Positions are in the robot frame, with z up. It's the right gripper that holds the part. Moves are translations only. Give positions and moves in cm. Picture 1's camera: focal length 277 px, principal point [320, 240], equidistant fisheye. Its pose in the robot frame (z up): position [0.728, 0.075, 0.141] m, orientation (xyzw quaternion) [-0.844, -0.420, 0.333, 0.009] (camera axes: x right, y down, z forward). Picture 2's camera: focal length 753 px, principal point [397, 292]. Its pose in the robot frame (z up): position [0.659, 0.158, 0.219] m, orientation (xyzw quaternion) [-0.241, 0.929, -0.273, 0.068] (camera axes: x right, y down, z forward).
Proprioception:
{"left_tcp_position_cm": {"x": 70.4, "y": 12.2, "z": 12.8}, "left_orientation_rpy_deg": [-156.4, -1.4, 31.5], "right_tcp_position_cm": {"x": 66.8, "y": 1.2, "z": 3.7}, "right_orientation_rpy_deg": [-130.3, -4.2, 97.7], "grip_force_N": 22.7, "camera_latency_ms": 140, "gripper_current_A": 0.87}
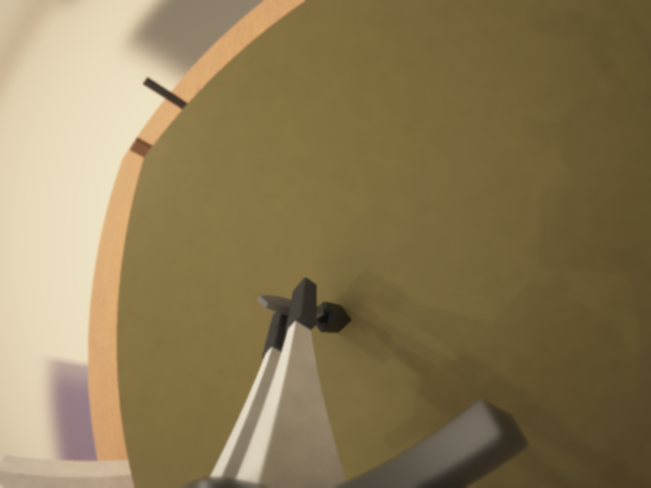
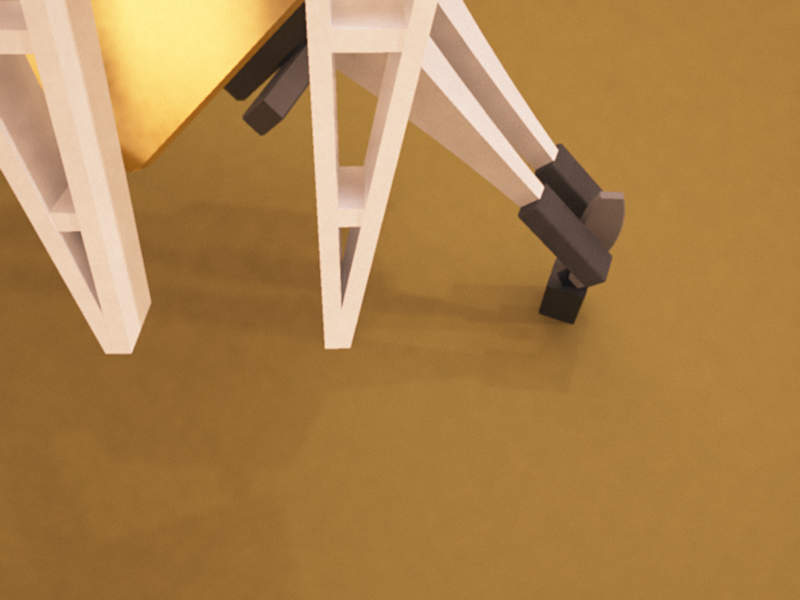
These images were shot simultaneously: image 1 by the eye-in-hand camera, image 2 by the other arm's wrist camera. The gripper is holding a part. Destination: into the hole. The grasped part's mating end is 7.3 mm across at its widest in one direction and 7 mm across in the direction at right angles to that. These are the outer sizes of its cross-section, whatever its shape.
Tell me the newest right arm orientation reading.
[-130.3, -4.2, 97.7]

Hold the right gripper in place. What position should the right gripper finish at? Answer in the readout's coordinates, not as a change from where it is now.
{"x": 66.8, "y": 1.2, "z": 3.7}
